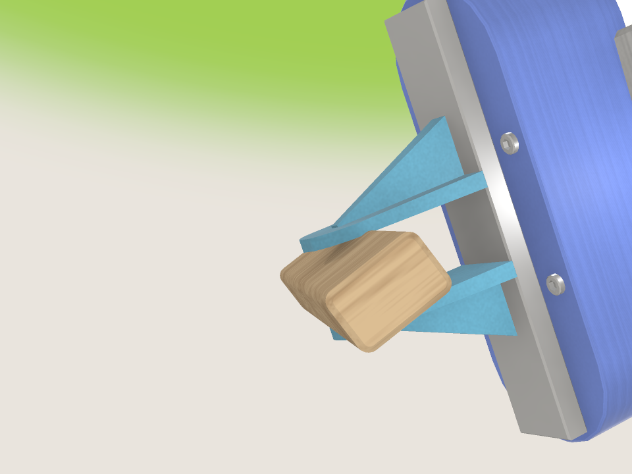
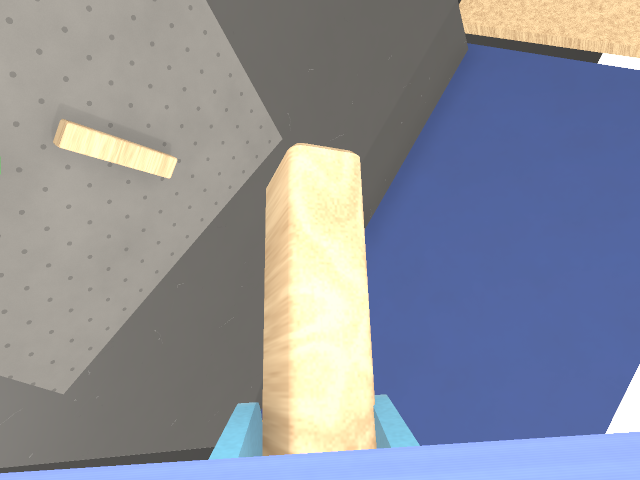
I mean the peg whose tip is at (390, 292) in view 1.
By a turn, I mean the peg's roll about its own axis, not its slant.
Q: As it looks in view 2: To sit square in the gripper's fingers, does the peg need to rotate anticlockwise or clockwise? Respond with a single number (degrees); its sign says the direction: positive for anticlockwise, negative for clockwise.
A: 19

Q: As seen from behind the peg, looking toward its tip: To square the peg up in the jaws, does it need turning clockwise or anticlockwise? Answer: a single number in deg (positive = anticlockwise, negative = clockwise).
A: 19

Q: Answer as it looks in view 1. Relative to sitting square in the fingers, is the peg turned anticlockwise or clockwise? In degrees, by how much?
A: 19° anticlockwise

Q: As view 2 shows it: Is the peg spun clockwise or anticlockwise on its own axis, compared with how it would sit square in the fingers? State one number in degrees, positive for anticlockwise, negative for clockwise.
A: -19
